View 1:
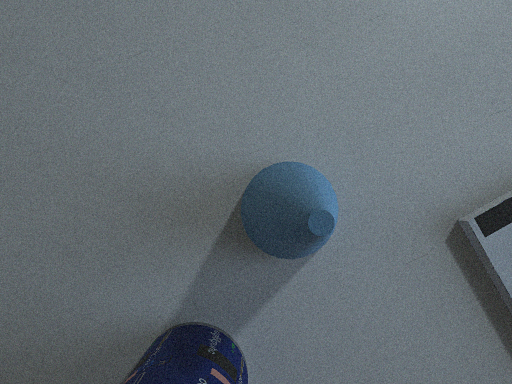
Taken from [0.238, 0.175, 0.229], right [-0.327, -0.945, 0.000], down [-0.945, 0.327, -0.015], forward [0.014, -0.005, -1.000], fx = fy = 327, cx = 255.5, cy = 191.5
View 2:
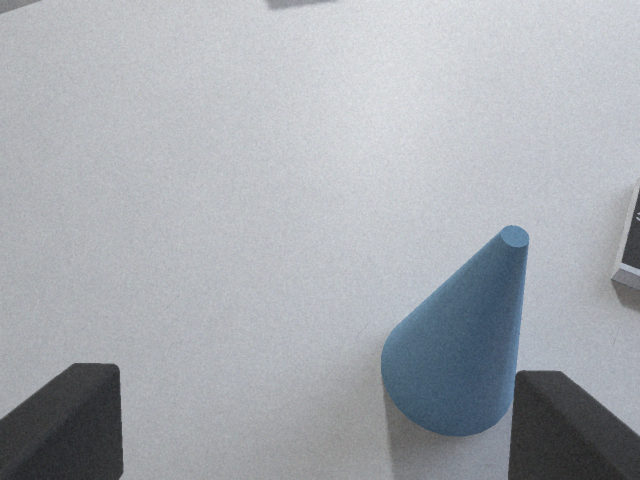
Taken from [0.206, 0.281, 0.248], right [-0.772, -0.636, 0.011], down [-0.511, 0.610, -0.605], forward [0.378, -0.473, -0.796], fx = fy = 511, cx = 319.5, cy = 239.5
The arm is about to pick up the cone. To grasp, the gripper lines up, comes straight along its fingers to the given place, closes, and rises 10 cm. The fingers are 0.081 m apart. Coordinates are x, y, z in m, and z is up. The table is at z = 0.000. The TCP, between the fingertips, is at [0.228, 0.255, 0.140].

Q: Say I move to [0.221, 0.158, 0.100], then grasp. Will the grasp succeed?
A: Yes

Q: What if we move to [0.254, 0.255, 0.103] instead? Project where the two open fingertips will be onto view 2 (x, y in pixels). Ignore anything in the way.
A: [104, 404] and [387, 409]
